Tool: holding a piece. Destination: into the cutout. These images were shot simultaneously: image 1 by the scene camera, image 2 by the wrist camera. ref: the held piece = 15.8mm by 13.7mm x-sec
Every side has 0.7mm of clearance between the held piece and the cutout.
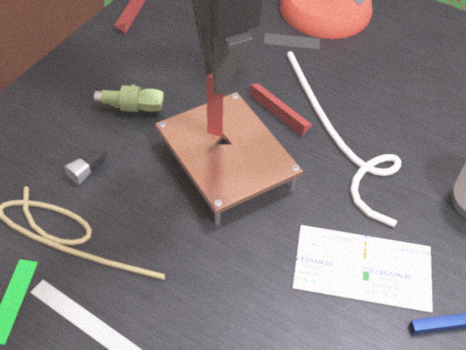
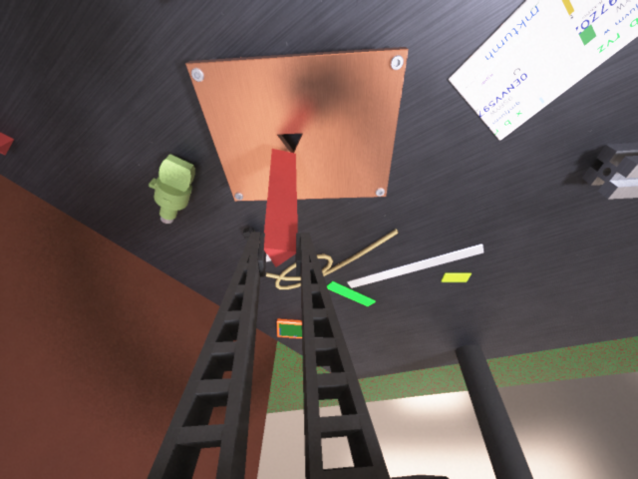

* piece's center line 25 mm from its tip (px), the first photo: (216, 116)

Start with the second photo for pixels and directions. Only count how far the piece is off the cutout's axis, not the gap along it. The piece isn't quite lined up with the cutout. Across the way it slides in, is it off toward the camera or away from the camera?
away

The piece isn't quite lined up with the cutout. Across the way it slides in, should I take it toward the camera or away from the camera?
toward
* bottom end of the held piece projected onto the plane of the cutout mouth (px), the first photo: (216, 139)

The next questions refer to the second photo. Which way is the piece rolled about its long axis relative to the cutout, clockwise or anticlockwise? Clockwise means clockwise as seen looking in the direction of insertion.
clockwise
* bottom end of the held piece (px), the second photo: (282, 157)

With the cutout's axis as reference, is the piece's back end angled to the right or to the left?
right

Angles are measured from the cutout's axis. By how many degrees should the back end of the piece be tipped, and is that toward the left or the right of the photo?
7°, toward the left.
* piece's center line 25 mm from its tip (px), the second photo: (282, 179)
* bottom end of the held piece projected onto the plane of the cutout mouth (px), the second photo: (284, 149)
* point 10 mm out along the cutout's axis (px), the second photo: (289, 148)
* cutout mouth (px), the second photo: (290, 141)
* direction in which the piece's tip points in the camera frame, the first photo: [-0.03, 0.53, 0.85]
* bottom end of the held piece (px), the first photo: (216, 131)

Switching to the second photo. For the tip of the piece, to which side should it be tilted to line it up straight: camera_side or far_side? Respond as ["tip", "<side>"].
["tip", "far_side"]

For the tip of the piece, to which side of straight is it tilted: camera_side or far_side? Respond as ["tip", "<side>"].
["tip", "camera_side"]
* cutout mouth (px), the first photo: (223, 140)
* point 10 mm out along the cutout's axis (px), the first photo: (223, 133)

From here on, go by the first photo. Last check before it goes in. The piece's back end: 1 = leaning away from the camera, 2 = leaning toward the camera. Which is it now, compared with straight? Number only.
2

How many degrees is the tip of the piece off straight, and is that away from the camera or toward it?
7°, away from the camera

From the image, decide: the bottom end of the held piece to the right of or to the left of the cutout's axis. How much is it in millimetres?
left, 7.2 mm

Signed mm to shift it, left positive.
-7.2 mm
